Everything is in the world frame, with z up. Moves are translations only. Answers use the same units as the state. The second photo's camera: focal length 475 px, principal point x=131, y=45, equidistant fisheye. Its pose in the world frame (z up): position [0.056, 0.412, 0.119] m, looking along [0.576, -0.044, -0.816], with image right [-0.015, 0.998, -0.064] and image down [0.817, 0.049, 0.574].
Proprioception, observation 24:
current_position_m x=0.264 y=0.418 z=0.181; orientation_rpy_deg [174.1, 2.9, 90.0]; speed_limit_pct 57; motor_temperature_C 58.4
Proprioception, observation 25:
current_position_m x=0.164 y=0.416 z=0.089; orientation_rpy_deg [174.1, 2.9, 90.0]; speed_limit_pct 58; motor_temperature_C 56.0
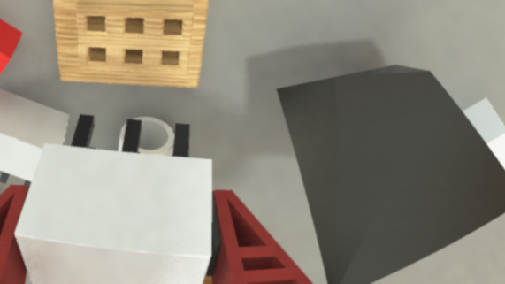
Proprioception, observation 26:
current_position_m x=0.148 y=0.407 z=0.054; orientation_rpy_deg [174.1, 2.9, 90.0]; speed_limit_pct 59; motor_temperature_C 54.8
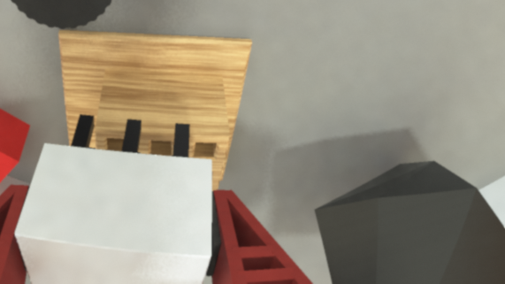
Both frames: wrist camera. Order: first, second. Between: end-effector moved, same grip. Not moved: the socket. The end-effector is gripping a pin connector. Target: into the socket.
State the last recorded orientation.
[174.1, 2.9, 90.0]

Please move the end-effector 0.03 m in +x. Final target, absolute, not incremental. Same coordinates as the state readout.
x=0.178 y=0.407 z=0.054

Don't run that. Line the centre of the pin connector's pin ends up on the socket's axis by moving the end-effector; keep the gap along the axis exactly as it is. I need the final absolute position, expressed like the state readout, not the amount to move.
x=0.160 y=0.414 z=0.054

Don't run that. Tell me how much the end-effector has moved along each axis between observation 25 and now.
x=-0.016 y=-0.009 z=-0.035
